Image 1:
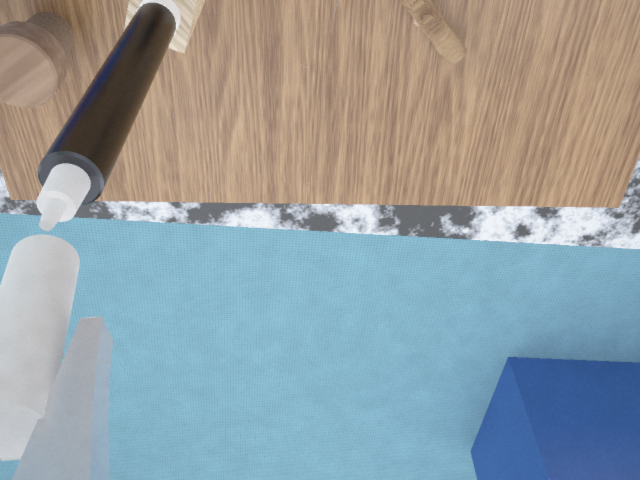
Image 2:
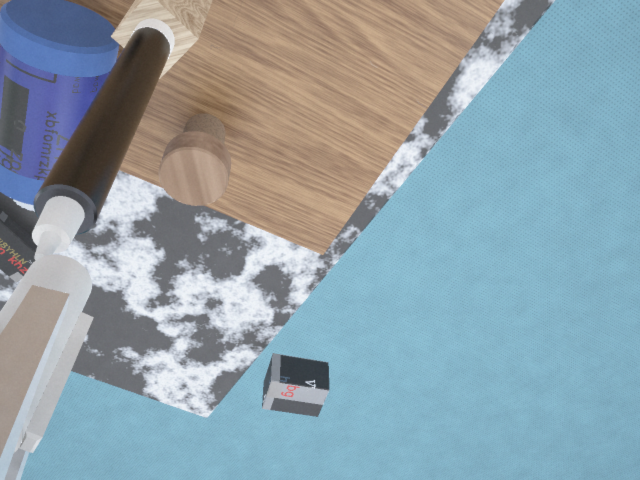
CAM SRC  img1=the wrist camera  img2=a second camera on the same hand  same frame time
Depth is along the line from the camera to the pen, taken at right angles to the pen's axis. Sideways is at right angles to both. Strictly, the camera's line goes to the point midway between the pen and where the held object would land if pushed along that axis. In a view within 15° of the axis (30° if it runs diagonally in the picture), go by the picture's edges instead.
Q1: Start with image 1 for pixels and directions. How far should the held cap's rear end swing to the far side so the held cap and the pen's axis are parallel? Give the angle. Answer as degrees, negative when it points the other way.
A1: 7.2
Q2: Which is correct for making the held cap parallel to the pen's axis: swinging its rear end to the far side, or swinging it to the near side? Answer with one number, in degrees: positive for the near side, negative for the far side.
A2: -7.2
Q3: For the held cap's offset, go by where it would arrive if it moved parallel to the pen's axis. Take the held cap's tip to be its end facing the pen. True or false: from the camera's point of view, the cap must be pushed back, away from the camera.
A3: False
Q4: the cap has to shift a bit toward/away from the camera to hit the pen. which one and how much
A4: toward, 4 mm
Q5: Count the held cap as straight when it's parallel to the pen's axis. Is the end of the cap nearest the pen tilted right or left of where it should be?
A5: left
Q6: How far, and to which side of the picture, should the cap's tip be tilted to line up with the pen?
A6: 7.0° to the right
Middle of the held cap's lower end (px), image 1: [45, 259]
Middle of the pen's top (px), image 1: [45, 225]
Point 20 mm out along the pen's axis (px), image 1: [7, 297]
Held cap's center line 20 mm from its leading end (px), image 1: [27, 332]
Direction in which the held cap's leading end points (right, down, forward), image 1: [-0.19, -0.58, 0.79]
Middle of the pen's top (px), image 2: [40, 258]
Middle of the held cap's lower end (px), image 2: [60, 280]
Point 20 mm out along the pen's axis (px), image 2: [3, 331]
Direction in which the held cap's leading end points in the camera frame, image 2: [-0.07, -0.47, 0.88]
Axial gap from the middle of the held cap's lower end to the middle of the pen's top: 4 mm
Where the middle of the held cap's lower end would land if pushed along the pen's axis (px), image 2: [66, 267]
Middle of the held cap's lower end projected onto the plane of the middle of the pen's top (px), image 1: [52, 246]
